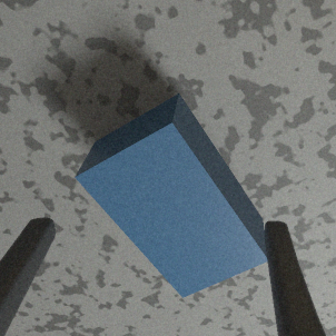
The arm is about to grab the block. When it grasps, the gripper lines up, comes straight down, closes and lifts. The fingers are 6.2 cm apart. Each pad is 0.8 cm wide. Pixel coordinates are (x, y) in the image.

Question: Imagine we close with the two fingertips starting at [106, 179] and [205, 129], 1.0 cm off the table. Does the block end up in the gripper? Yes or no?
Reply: Yes
